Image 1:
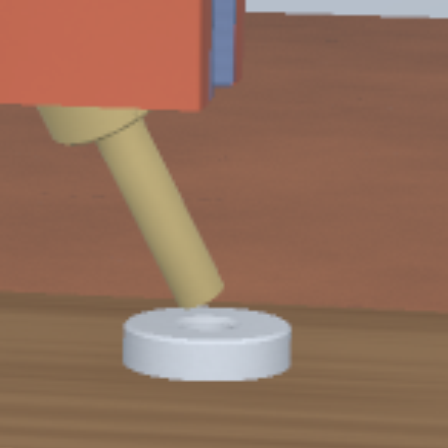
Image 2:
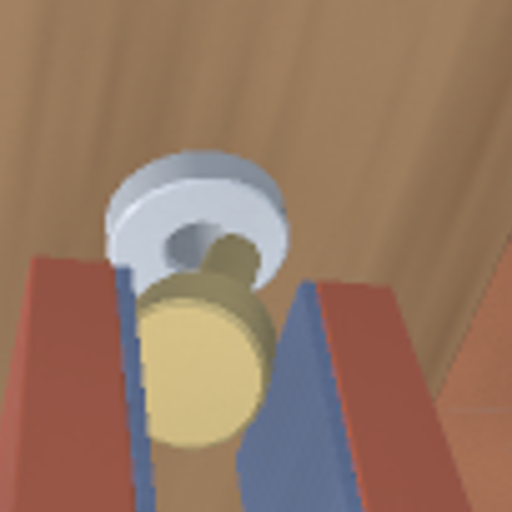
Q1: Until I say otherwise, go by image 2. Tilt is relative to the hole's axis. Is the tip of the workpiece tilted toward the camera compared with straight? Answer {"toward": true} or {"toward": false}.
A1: {"toward": false}
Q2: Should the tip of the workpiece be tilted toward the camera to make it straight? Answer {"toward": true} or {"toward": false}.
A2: {"toward": true}
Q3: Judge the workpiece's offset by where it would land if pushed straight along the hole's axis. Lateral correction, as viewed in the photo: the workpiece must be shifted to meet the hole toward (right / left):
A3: Left
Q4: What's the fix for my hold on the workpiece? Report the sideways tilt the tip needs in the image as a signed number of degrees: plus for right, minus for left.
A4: -9.8°
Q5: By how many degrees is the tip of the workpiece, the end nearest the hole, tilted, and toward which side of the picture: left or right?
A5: 9.8° to the right
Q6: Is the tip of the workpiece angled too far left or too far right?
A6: Too far right
